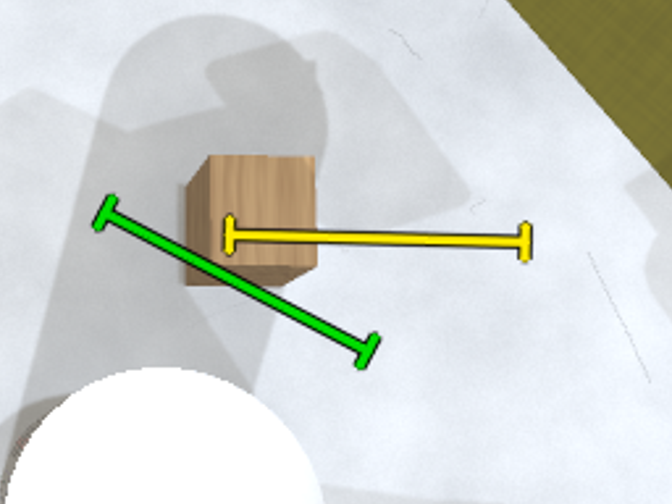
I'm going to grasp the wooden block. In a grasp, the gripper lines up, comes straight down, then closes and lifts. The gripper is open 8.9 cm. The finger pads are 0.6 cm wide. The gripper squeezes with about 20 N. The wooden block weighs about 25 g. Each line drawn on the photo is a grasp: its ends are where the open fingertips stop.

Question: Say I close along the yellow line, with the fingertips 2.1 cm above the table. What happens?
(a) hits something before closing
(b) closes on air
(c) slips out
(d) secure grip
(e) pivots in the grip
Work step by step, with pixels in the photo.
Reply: Open fingertips: (229, 234) and (525, 242)
Way in: a finger hits the wooden block at (243, 229).
Answer: a
